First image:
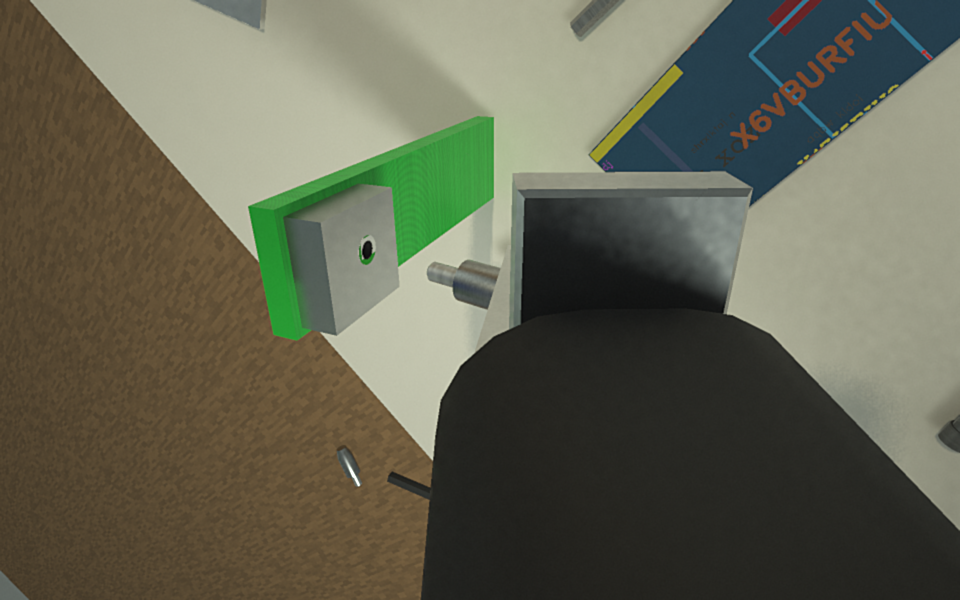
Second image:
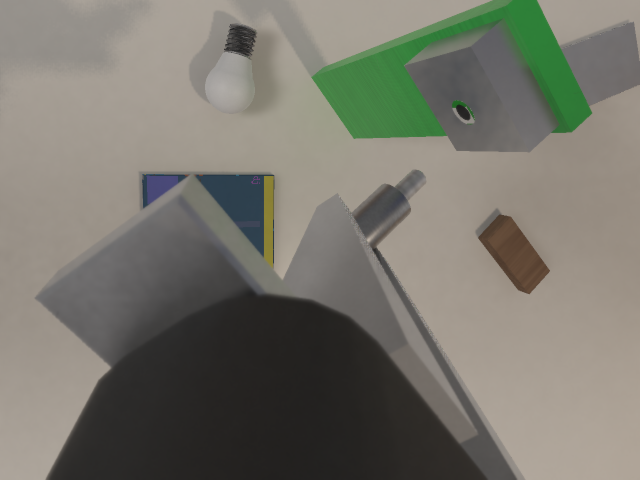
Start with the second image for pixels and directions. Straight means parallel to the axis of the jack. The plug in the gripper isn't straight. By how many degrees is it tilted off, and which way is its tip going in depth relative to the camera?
9°, tip away from the camera
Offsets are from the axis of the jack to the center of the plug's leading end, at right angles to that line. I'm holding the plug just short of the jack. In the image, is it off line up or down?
down
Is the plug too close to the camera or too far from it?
Too close
